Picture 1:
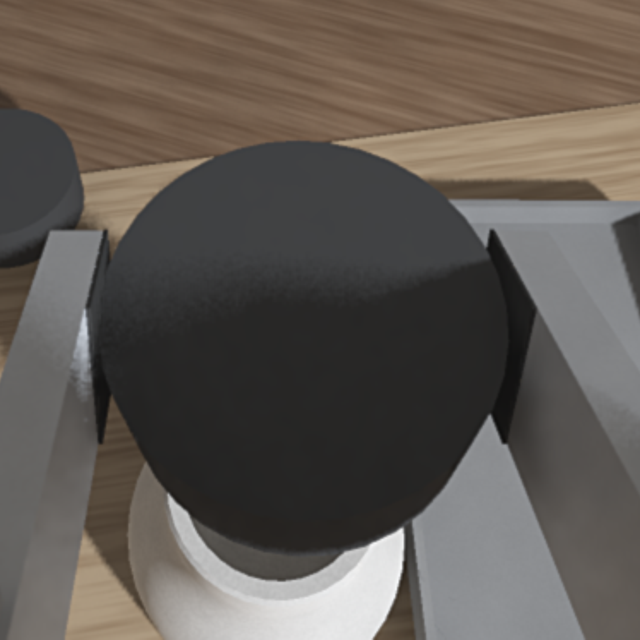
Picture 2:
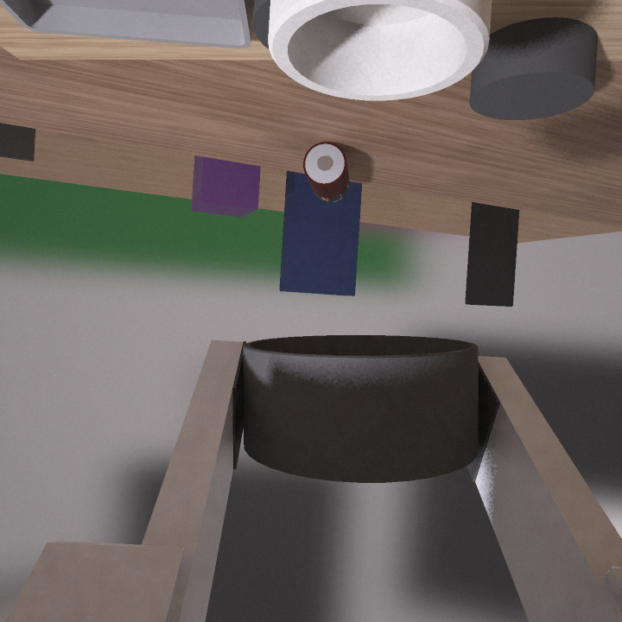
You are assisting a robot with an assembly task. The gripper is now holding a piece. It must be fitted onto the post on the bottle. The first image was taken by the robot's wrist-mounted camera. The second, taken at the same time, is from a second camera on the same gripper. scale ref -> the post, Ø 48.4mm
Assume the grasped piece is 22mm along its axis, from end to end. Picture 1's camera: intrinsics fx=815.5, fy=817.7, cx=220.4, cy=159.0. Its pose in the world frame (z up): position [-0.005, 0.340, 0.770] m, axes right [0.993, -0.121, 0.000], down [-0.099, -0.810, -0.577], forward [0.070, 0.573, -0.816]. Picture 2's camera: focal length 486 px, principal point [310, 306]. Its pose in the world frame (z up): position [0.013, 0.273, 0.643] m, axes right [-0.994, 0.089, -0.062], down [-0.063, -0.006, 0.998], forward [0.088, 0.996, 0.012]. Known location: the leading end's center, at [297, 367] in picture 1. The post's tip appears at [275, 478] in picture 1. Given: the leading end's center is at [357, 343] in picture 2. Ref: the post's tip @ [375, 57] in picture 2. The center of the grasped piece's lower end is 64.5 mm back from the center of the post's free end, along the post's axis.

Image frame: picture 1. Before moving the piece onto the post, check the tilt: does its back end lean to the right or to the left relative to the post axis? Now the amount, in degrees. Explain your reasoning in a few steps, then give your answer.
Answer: Leading end at [297, 367]
20 mm back along its center line: [298, 310]
If it were straight, that would be at [309, 310]
The difference has a component of 10.5 px to the left
At about 7.69 px/mm, that's 10.5 / 7.69 = 1.4 mm
Its back end leans asin(1.4 / 20) = 4° that way, so its leading end points to the right
Answer: Left, 4°
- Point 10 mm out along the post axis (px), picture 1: [277, 465]
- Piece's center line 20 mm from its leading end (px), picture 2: [358, 430]
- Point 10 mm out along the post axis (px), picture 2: [372, 102]
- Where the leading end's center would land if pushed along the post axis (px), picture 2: [376, 57]
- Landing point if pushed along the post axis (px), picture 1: [274, 478]
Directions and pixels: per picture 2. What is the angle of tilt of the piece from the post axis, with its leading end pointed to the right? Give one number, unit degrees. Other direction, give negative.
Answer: -4
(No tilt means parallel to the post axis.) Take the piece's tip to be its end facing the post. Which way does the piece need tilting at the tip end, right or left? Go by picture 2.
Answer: Right
